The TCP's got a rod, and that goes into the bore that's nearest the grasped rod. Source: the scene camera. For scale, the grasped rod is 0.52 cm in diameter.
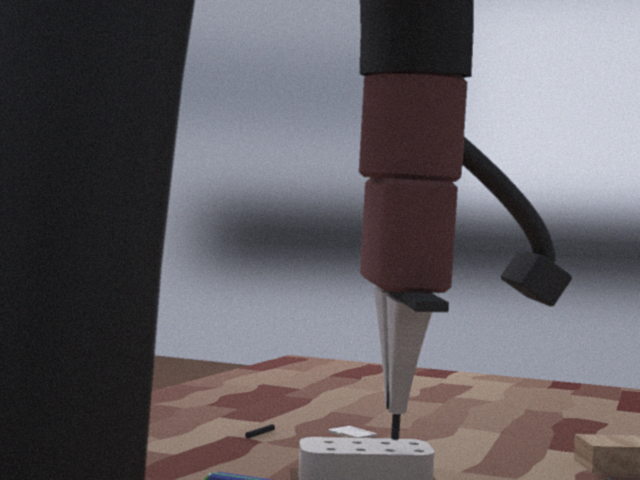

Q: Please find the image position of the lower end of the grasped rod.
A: (395, 439)

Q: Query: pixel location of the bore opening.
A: (390, 450)

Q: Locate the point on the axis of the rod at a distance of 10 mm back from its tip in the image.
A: (395, 423)

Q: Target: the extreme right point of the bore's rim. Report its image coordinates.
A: (395, 450)

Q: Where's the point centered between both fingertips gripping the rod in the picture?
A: (395, 410)

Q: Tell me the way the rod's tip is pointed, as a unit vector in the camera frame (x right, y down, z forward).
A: [-0.05, 1.00, 0.08]

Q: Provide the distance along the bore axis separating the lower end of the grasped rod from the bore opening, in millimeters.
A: 6.1

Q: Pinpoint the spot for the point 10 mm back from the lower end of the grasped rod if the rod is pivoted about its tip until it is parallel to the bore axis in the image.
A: (395, 423)

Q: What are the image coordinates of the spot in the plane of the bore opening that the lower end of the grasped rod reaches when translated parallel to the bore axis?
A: (394, 449)
